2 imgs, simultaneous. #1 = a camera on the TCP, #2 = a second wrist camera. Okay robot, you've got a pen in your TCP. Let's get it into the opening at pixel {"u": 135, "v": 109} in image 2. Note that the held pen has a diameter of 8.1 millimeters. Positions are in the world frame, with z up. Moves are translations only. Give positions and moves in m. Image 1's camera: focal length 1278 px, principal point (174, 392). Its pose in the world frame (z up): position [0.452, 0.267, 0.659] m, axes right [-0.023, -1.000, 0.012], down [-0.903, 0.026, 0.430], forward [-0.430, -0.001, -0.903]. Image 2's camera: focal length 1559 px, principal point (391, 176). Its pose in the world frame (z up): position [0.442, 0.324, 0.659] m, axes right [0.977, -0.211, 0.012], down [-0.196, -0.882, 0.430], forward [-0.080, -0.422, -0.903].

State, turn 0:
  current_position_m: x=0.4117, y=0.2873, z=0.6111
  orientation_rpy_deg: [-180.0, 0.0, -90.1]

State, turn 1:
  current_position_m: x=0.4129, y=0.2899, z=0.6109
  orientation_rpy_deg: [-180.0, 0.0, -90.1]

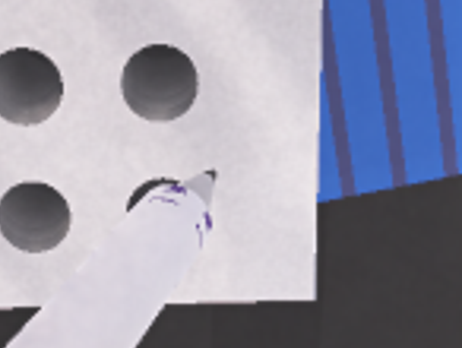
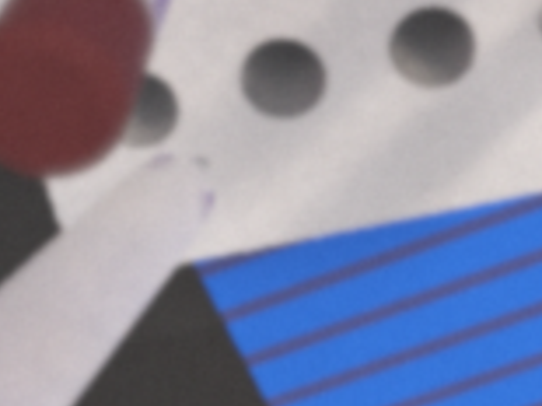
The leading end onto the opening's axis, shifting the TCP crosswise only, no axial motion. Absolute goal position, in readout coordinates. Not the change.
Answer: x=0.4071, y=0.2959, z=0.6109
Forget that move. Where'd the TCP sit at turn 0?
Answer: x=0.4117, y=0.2873, z=0.6111
